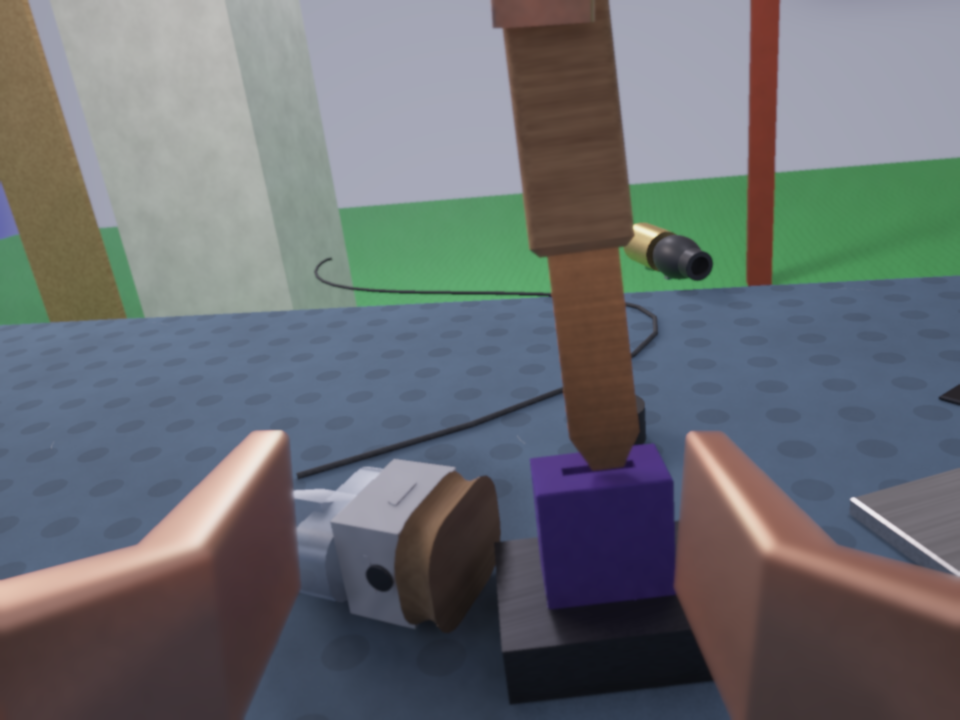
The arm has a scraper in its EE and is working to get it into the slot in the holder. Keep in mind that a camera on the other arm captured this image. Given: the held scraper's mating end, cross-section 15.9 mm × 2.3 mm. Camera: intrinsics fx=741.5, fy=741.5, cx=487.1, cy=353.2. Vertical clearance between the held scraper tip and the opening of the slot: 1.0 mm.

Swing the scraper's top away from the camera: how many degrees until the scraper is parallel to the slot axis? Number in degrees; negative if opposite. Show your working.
If it were straight, the scraper would be seen about 59° from end-on
It's seen about 75° from end-on
Its top leans 75 - 59 = 16° away from the camera, so its bottom points towards the camera
Answer: -16
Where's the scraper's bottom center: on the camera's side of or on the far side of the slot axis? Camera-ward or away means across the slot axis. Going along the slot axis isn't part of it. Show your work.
Bottom at (607,468), slot at (598,467)
Gap along the axis ≈ 1.0 mm
Pushed straight in, it lands at (608,472)
Its miss has a component of 4.7 px towards the camera
Scale that way ≈ 2.26 px/mm
Offset = 4.7 / 2.26 = 2.1 mm
Answer: Camera's side
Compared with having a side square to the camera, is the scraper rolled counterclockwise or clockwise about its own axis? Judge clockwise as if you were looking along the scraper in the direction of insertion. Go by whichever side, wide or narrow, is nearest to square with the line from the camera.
Counterclockwise
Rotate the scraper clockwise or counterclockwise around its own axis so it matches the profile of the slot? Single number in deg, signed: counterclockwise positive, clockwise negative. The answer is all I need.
+1
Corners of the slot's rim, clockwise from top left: (560,468), (632,459), (636,467), (562,476)
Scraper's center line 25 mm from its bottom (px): (595,361)
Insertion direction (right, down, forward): [0.11, 0.92, 0.37]
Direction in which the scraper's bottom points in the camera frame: [0.13, 0.99, 0.09]
